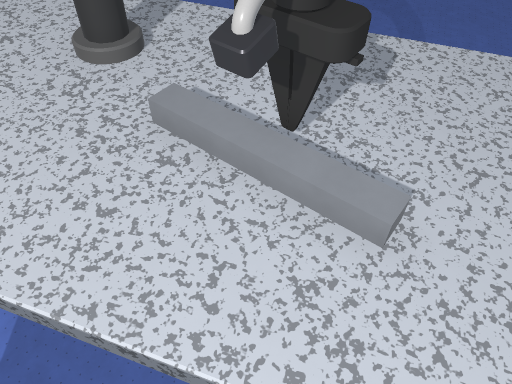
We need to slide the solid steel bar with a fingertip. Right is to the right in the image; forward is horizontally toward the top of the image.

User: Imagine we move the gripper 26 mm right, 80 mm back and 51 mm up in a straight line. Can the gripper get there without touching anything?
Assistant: Yes
